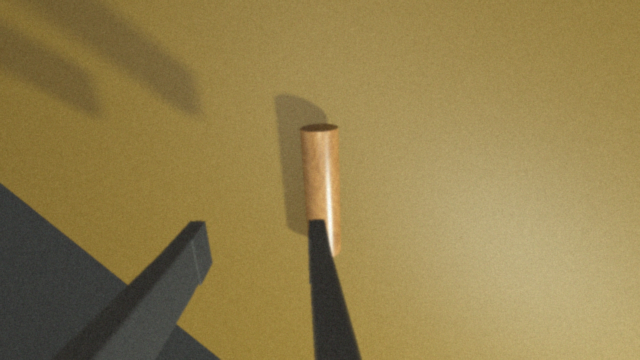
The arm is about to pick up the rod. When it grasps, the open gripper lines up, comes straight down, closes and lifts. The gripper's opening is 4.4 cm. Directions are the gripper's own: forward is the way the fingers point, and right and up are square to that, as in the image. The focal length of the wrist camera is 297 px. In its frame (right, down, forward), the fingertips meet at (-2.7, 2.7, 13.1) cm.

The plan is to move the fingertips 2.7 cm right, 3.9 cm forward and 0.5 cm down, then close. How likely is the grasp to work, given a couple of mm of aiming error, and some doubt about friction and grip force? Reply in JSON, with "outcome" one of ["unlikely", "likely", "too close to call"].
{"outcome": "unlikely"}

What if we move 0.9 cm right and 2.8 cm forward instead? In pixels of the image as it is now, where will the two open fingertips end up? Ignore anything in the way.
(245, 211) and (328, 210)
